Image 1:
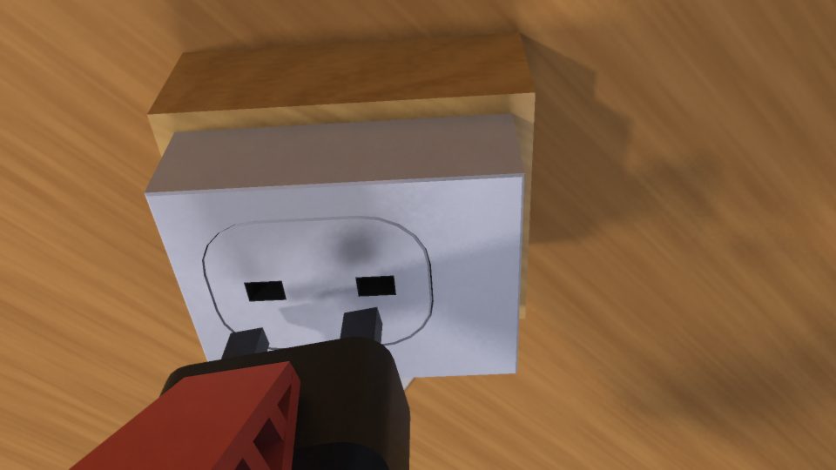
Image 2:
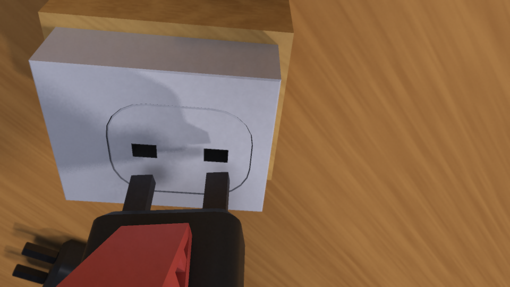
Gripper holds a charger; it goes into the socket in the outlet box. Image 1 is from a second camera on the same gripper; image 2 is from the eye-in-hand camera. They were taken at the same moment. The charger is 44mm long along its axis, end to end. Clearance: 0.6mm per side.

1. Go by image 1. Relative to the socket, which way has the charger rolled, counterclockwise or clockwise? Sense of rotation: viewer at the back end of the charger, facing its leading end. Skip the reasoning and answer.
Counterclockwise
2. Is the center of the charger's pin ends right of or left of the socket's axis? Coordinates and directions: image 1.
Left
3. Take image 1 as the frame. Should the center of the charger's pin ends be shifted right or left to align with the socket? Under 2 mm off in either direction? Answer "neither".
neither
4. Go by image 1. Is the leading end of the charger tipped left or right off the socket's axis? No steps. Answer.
Right
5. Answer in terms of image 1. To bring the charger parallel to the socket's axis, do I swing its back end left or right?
Right
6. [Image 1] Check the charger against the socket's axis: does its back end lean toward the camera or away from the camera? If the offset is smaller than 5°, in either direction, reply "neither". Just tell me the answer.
Toward
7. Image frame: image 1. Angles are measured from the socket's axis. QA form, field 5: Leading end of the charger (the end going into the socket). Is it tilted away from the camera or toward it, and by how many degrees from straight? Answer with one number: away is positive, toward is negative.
8°
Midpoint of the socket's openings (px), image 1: (320, 288)
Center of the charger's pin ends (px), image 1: (306, 326)
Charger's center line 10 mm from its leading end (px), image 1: (298, 362)
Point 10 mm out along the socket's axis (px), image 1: (314, 325)
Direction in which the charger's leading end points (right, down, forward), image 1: [0.01, -0.51, 0.86]
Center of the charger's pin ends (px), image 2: (181, 176)
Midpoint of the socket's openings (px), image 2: (180, 153)
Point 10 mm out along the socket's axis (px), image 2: (175, 175)
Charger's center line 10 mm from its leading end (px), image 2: (176, 205)
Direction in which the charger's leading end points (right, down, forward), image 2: [0.01, -0.74, 0.67]
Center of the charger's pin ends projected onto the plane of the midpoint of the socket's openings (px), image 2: (185, 153)
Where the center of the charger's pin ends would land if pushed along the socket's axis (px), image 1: (312, 288)
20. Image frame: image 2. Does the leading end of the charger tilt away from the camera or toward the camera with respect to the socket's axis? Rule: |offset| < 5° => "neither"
Toward
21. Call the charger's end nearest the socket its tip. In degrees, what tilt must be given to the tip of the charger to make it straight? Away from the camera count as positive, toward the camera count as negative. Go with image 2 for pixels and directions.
+8°
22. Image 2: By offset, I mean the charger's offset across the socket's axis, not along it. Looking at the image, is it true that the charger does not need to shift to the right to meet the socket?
Yes
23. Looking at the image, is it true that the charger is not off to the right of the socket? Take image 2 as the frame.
No
